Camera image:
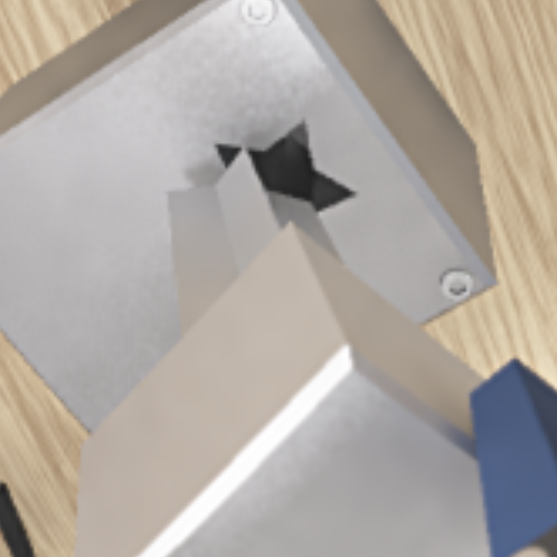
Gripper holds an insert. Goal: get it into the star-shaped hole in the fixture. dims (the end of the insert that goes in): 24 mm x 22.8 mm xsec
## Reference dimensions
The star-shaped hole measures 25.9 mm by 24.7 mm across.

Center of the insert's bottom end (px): (236, 219)
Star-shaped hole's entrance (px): (277, 191)
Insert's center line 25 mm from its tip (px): (251, 268)
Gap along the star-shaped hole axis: 9.9 mm
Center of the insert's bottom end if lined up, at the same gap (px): (271, 215)
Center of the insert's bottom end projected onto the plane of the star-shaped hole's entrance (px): (244, 195)
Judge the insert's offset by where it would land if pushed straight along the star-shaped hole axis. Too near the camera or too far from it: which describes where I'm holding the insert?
Too far from it.
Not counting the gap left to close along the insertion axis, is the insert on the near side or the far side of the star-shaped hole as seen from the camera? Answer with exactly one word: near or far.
far
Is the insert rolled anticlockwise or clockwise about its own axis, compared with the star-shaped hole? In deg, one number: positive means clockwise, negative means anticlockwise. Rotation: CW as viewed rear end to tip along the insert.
-13
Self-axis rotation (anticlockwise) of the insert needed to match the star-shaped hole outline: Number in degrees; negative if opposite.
-13
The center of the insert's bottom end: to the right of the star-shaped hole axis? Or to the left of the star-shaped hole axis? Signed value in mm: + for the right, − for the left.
-5.4
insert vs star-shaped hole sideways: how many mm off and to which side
5.4 mm, left
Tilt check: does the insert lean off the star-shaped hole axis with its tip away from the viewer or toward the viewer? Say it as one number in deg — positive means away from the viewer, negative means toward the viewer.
+12
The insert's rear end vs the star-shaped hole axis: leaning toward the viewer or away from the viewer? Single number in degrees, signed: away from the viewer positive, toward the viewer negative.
-12
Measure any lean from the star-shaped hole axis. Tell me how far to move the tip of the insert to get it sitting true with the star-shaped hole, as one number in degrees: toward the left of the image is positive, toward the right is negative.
-10°
